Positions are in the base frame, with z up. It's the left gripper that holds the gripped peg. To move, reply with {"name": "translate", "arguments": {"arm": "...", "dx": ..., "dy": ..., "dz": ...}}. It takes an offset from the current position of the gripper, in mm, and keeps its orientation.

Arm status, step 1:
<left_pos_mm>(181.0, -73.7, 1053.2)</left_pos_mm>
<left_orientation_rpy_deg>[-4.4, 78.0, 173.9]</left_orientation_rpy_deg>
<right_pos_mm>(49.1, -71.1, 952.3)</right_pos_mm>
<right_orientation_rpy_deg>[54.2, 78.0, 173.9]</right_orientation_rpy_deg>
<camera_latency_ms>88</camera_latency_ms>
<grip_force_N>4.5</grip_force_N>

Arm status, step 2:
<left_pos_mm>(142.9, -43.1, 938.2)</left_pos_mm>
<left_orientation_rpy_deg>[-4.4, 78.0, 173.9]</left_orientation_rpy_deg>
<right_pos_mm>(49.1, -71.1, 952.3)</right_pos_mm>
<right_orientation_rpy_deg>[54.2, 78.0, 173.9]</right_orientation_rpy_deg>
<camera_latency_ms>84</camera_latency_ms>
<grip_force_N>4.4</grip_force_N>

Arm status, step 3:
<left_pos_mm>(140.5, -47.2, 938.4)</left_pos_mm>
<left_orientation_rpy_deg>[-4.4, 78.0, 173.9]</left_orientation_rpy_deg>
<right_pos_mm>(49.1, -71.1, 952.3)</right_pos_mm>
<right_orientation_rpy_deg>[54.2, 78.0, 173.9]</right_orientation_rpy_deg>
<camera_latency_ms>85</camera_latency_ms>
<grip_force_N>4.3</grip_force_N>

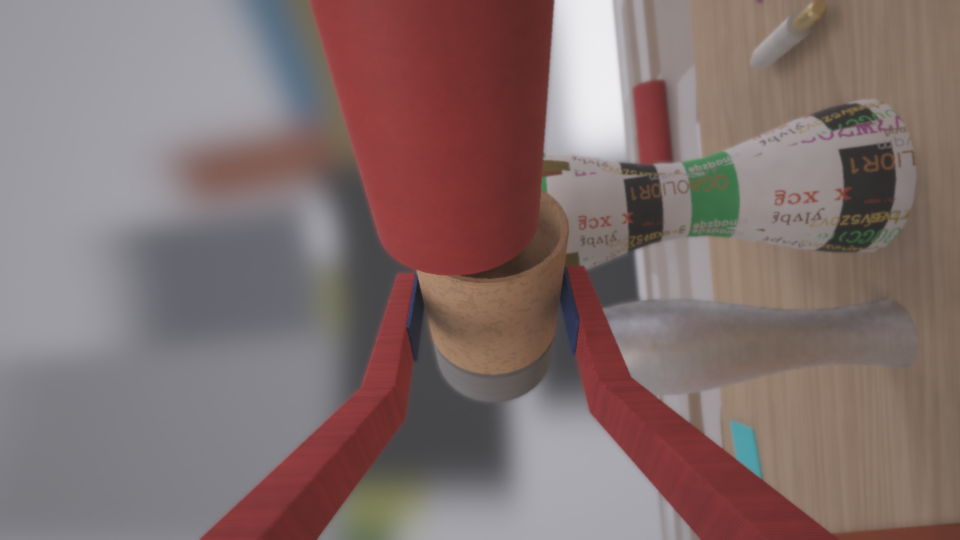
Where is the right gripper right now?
(49.1, -71.1, 952.3)

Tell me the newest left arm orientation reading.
[-4.4, 78.0, 173.9]
